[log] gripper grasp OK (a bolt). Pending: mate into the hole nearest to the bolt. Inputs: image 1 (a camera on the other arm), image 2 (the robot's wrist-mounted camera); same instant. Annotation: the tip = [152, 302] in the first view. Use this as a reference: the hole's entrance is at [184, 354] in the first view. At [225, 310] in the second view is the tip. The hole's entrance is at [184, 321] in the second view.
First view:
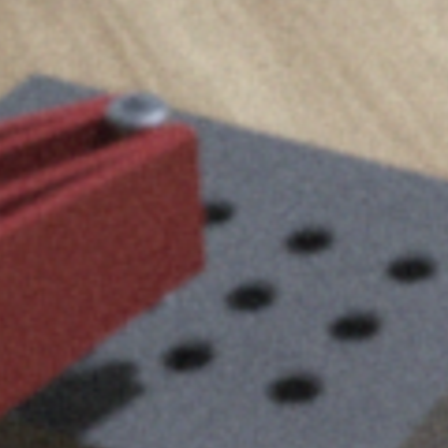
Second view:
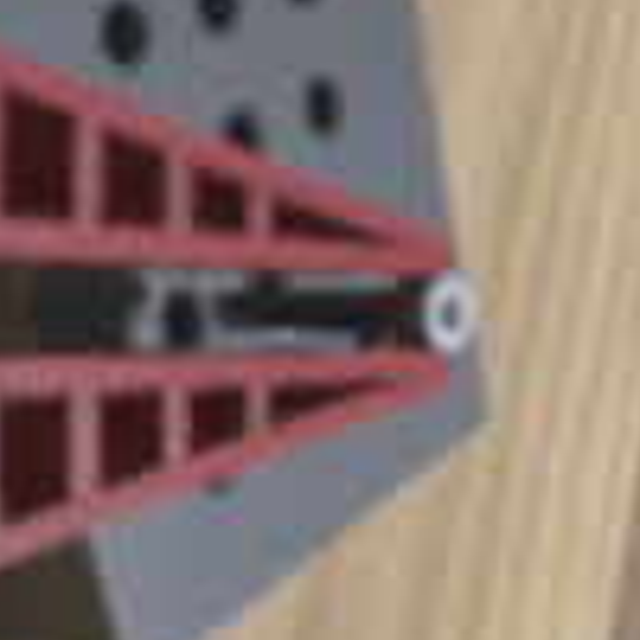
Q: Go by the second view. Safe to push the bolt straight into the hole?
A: Not yet. Shift the bolt 1.0 mm toward the bottom of the picture and 2.9 mm further from the camera. Then push it straight in.
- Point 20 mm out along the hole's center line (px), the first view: [173, 186]
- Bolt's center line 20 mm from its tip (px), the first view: [139, 129]
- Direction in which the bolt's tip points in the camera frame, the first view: [-0.01, 0.84, 0.55]
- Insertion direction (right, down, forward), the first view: [-0.01, 0.84, 0.55]
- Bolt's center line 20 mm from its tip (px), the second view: [422, 312]
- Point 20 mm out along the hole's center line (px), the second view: [369, 324]
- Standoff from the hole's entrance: 7.2 mm
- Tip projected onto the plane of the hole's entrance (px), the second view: [162, 309]
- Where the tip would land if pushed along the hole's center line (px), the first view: [156, 361]
